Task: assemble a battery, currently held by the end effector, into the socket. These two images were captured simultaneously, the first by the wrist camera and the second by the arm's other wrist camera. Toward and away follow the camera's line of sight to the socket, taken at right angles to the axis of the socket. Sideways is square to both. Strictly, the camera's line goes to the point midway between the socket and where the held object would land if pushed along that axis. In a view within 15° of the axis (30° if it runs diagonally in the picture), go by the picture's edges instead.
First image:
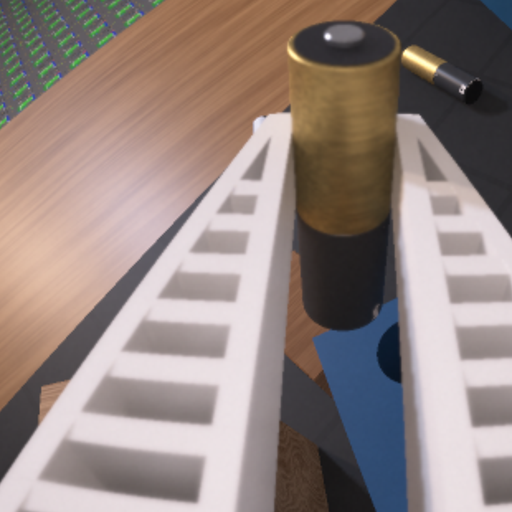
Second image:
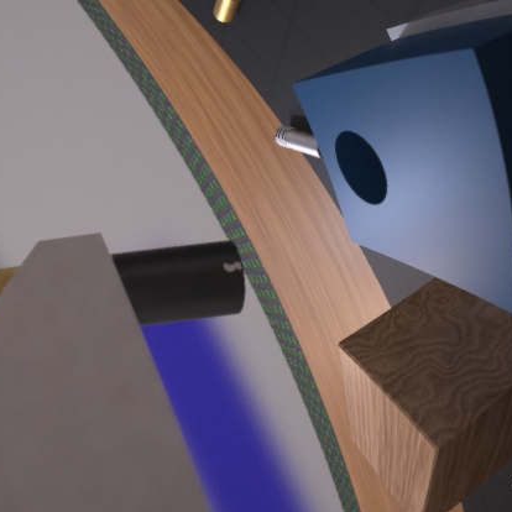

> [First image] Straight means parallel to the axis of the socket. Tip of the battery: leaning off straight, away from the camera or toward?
Toward
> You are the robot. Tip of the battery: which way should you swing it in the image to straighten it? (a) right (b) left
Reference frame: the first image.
a
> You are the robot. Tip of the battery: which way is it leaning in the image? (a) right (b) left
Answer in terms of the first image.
b
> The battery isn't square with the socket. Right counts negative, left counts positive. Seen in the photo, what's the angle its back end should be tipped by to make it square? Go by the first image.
21°
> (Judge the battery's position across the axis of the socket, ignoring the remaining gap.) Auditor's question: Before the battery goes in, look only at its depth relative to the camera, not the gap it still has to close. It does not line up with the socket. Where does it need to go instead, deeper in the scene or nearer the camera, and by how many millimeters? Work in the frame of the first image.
Deeper in the scene, 1.9 mm
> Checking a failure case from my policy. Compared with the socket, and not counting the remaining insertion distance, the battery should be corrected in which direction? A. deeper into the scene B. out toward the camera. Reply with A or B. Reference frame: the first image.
A
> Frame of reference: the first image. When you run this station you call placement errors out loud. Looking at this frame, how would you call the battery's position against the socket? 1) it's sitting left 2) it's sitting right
1
